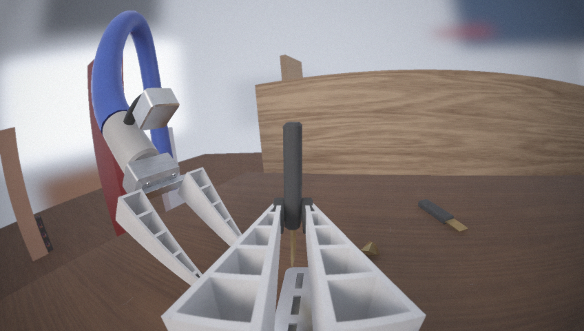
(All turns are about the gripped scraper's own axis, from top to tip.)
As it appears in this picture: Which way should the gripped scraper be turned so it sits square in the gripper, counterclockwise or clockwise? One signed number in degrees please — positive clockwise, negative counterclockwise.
-7
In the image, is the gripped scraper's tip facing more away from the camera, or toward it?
Away
